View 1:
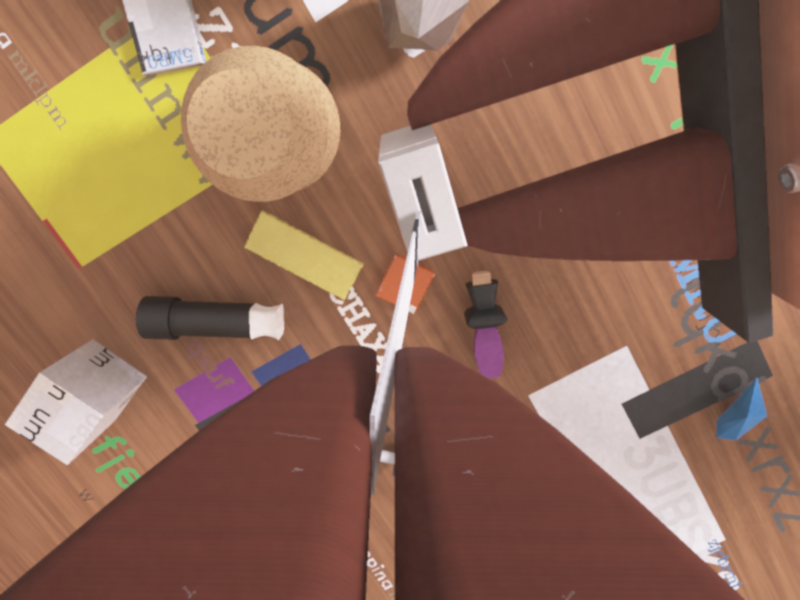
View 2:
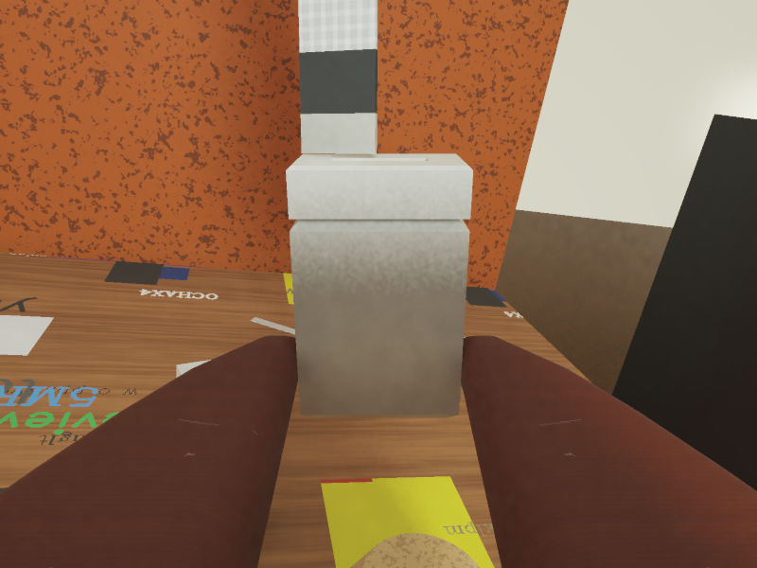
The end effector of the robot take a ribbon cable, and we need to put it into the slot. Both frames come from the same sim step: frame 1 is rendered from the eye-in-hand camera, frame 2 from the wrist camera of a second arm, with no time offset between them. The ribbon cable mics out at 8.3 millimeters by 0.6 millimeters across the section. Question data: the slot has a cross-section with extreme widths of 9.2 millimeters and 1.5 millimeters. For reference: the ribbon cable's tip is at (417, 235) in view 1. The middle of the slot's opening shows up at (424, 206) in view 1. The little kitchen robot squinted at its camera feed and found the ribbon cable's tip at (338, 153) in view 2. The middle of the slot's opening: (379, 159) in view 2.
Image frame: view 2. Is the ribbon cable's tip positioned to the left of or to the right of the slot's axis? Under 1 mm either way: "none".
left
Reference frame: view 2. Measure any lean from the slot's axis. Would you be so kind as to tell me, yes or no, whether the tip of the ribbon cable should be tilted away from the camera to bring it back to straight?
Yes
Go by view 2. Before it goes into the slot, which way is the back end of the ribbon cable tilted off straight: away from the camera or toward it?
The back end is tilted 6° away from the camera.
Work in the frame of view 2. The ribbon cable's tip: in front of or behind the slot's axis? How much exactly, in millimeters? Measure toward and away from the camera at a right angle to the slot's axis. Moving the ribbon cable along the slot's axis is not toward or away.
2.5 mm behind
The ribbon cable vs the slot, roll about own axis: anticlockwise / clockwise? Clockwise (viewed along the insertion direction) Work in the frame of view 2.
clockwise
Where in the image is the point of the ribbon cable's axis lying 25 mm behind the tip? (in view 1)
(403, 302)
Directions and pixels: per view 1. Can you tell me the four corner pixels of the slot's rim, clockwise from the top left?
(411, 180), (420, 177), (436, 231), (427, 233)
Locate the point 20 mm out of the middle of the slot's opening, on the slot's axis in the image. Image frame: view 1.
(431, 248)
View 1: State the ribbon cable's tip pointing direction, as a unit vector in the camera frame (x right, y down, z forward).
[0.09, -0.45, 0.89]
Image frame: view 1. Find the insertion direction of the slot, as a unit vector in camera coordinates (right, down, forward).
[-0.01, -0.43, 0.90]
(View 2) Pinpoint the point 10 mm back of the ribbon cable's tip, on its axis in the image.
(337, 51)
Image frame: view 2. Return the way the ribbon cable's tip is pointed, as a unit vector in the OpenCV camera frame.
[-0.01, 0.97, 0.25]
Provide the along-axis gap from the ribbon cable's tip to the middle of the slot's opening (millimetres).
0.3
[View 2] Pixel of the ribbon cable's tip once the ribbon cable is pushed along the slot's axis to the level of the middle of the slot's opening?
(338, 156)
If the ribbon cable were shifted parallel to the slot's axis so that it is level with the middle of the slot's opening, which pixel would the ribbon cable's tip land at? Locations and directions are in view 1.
(417, 235)
